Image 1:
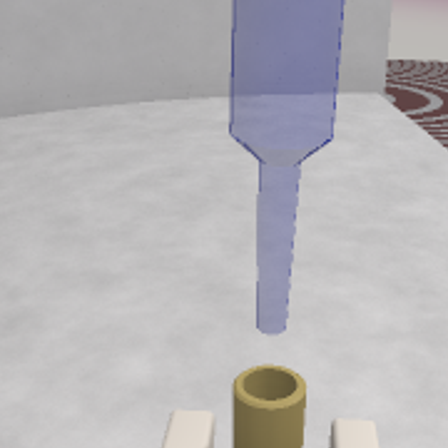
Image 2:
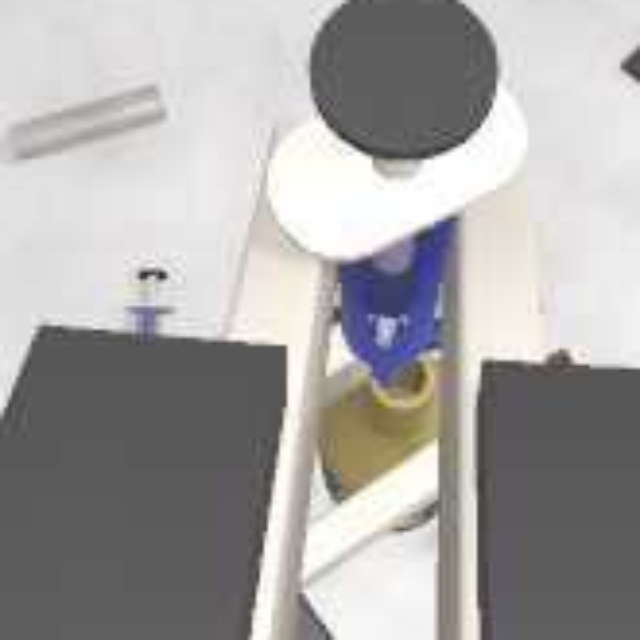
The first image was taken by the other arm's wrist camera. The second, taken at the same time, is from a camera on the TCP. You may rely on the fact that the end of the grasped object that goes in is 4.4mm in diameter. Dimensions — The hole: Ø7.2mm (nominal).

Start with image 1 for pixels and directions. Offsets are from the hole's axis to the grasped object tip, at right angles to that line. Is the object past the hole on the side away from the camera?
No

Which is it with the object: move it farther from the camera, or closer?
Move it farther from the camera, 4 mm.

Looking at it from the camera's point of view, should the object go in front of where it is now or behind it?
behind
